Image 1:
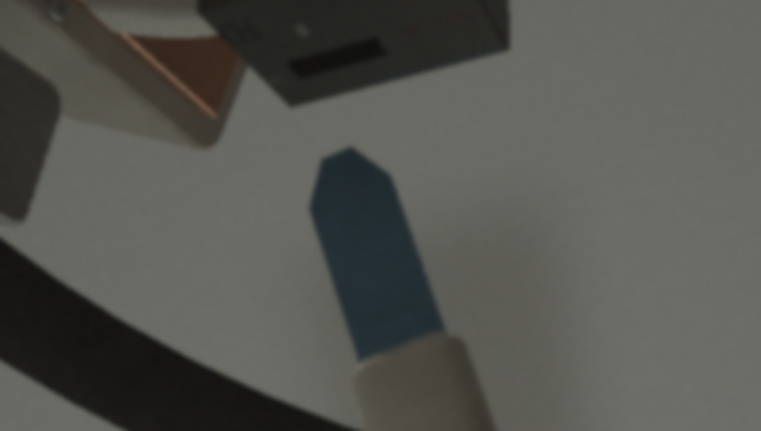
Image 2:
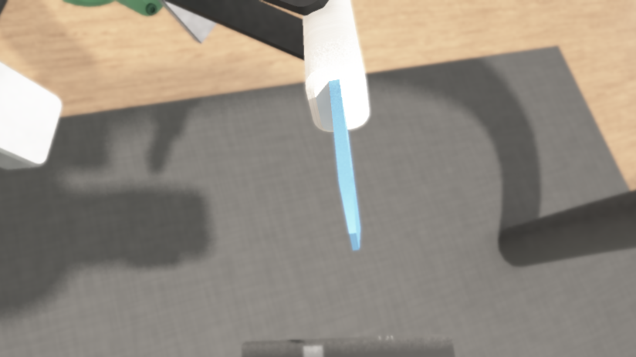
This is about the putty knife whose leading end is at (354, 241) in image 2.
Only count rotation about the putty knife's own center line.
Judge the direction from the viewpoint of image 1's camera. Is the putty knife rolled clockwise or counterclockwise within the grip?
counterclockwise
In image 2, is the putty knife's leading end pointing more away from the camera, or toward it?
toward
